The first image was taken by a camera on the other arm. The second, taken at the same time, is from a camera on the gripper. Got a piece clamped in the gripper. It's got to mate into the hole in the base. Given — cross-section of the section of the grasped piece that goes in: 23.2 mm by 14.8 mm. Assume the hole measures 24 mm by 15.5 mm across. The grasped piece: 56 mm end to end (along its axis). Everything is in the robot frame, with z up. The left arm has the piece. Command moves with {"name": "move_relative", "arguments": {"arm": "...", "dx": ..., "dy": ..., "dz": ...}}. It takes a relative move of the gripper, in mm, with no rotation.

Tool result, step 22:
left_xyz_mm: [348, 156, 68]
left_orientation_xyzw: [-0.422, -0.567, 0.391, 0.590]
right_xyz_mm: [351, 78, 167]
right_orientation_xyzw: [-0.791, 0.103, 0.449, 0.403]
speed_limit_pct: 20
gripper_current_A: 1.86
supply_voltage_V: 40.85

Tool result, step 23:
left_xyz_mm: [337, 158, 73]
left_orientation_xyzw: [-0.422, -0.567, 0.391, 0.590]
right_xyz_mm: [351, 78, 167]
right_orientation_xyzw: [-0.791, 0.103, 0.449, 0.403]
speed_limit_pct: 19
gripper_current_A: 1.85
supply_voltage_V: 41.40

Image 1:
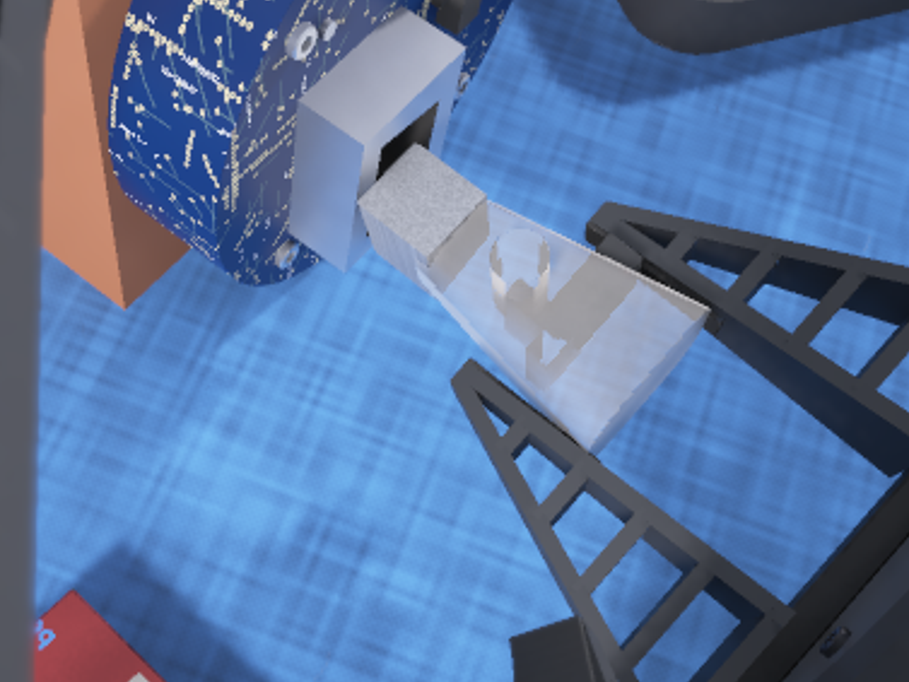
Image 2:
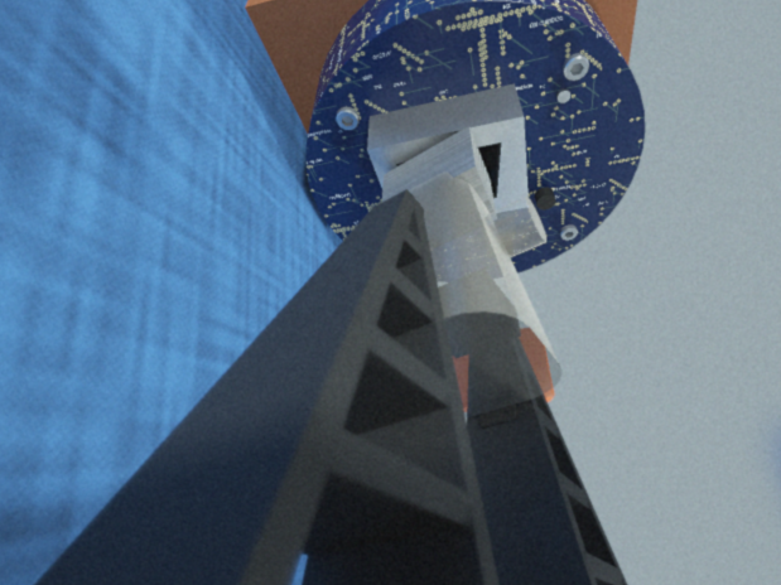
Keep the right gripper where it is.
{"name": "move_relative", "arguments": {"arm": "right", "dx": 0, "dy": 0, "dz": 0}}
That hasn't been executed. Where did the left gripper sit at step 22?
[348, 156, 68]
